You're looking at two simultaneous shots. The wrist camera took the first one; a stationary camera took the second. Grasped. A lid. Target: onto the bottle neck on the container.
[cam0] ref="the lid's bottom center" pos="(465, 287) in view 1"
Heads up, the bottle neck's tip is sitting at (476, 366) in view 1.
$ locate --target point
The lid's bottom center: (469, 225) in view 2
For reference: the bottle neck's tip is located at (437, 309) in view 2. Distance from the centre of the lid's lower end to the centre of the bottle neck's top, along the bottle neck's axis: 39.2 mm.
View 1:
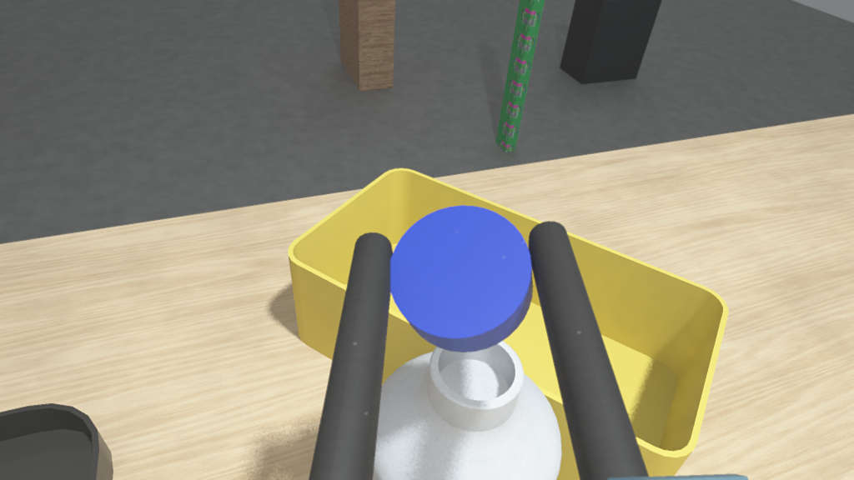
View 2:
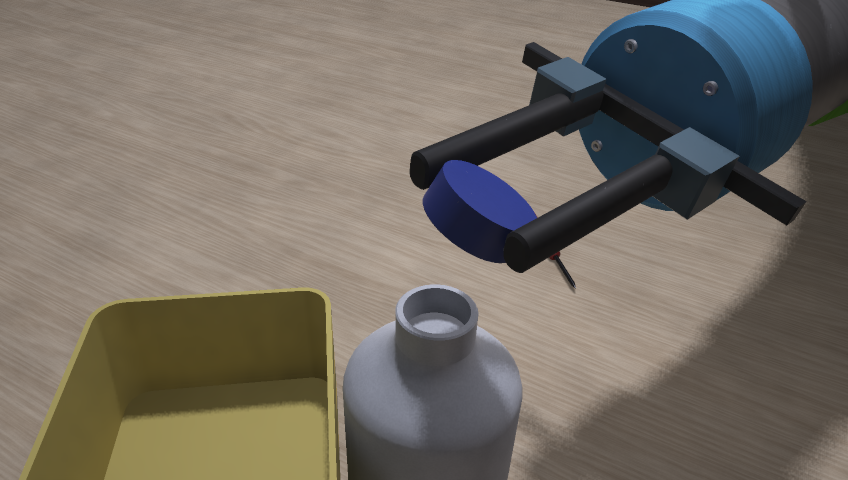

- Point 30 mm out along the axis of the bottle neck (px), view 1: (490, 301)
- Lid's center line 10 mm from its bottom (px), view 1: (459, 272)
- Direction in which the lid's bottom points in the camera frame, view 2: [-0.50, 0.73, 0.46]
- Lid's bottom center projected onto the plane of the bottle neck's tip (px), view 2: (461, 317)
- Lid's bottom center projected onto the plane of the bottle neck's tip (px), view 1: (451, 376)

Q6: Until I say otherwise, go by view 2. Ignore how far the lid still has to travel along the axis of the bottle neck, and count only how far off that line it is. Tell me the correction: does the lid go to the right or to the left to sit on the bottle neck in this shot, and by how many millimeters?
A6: To the left, 8.8 millimeters

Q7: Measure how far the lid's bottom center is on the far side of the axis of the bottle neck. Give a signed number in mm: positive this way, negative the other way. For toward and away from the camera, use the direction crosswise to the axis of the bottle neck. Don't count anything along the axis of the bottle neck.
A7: -2.9

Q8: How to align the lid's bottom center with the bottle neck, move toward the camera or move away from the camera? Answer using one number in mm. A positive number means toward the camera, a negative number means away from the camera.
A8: -2.9

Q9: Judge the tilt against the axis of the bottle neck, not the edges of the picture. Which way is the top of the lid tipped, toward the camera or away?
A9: away

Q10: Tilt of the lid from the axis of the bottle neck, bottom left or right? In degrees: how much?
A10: Left, 28°

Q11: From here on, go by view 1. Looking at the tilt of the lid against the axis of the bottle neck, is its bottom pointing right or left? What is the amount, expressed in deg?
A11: Right, 10°

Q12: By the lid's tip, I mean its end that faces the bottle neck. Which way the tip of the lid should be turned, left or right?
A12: It should be turned to the left.
